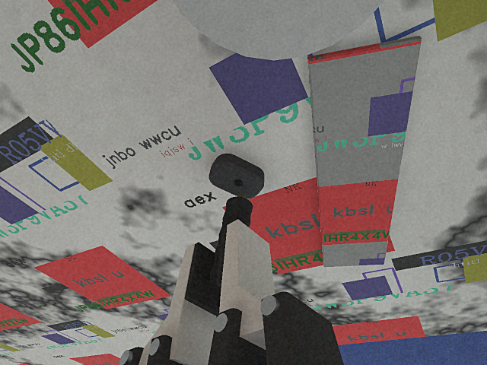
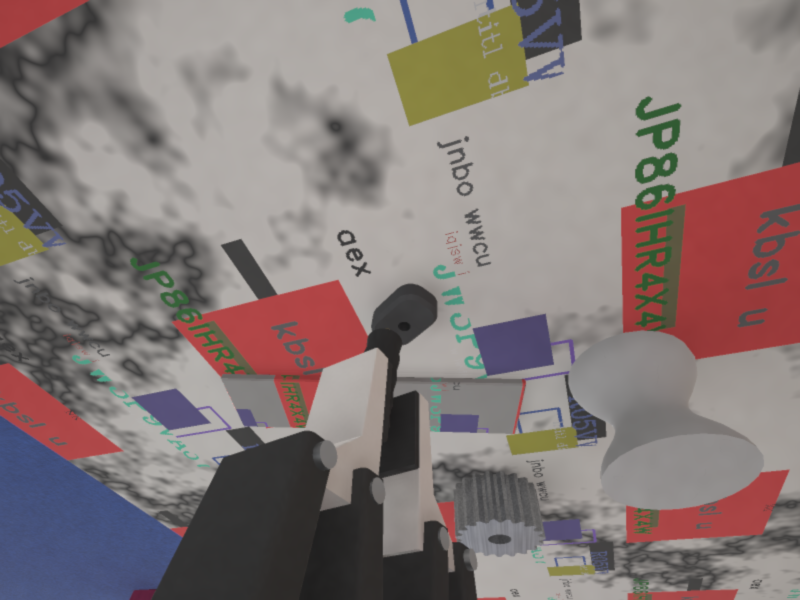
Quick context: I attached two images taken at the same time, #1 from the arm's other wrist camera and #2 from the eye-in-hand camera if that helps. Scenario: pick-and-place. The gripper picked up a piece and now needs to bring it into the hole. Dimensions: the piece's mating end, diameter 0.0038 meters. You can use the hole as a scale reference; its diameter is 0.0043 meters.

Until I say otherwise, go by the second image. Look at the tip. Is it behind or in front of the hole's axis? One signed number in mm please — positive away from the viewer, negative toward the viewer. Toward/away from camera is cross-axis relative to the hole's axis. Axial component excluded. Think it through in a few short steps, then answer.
The second image: tip at (386, 332), hole at (404, 326)
The first image: tip at (241, 196), hole at (238, 182)
Let g be the gap along the axis, d the offset away from the second image's camera, and s the offset to the right in the second image
s ≈ -5.7 mm
In the second image it looks 2.5 mm out along the axis: 0.67 g + 0.74 d + 0.02 s = 2.5
In the first image it looks 2.0 mm across the axis (right is positive): 0.98 d - 0.19 s = 2.0
Solving: g = 2.9 mm, d = 0.9 mm
Final answer: +0.9

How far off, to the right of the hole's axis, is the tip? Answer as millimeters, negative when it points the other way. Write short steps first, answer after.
Tip at (386, 332), hole at (404, 326)
Gap along the axis ≈ 2.9 mm
Pushed straight in, it lands at (387, 326)
Its miss has a component of 16.7 px to the left
Scale that way ≈ 2.92 px/mm
Offset = 16.7 / 2.92 = 5.7 mm
Final answer: -5.7

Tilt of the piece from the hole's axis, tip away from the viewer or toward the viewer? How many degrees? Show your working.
If it were straight, the piece would be seen about 43° from end-on
It's seen about 40° from end-on
Its rear end leans 43 - 40 = 3° toward the viewer, so its tip points away from the viewer
Final answer: Away, 3°

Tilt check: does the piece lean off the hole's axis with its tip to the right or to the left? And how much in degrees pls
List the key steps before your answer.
Tip at (386, 332)
10 mm back along its center line: (382, 352)
If it were straight, that would be at (383, 353)
The difference has a component of 1.4 px to the left
At about 3.14 px/mm, that's 1.4 / 3.14 = 0.4 mm
Its rear end leans asin(0.4 / 10) = 2° that way, so its tip points to the right
Final answer: Right, 2°
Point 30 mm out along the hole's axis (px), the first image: (231, 238)
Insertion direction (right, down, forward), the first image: [0.08, -0.68, 0.73]
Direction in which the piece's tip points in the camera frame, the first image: [0.14, -0.71, 0.69]
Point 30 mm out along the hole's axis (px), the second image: (398, 397)
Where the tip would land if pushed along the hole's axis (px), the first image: (241, 192)
